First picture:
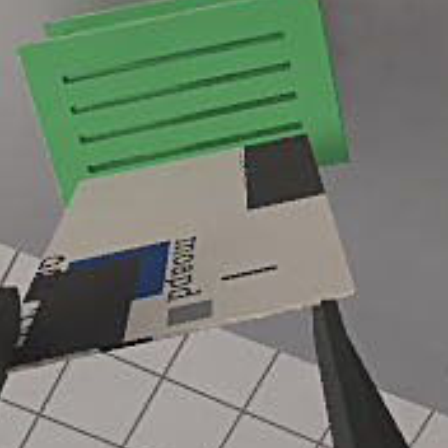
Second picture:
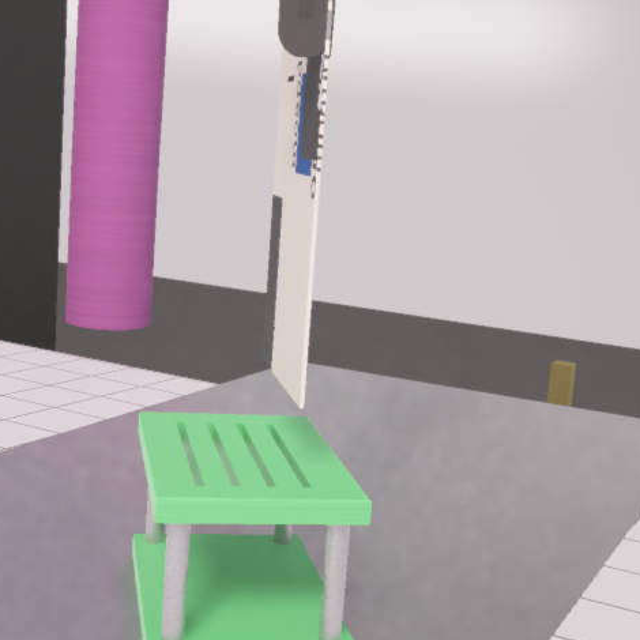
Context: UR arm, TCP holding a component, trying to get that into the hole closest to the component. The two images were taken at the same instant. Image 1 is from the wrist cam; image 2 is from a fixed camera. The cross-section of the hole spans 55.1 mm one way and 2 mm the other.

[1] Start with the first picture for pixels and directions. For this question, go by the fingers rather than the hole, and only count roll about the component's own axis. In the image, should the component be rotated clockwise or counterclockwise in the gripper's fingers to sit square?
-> clockwise

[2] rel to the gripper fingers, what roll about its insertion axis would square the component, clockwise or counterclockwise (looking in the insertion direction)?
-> clockwise

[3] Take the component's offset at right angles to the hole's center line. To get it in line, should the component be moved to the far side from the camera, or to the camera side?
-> To the far side from the camera, 2 mm.
